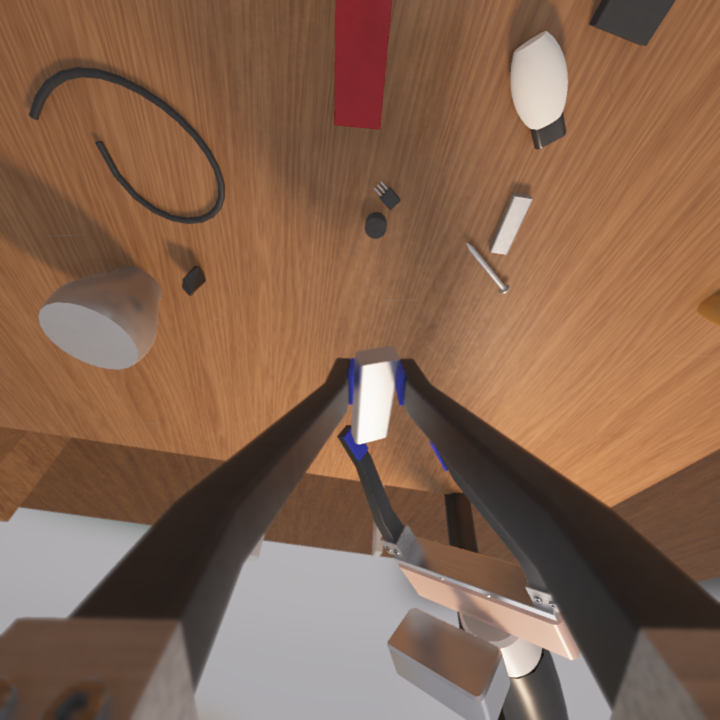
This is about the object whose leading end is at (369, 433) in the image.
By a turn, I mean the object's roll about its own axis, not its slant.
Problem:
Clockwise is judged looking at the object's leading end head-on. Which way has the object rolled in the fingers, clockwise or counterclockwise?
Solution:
Clockwise
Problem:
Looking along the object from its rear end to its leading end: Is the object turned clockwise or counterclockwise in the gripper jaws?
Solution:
Counterclockwise
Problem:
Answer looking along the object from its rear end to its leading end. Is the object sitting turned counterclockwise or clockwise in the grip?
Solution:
Counterclockwise
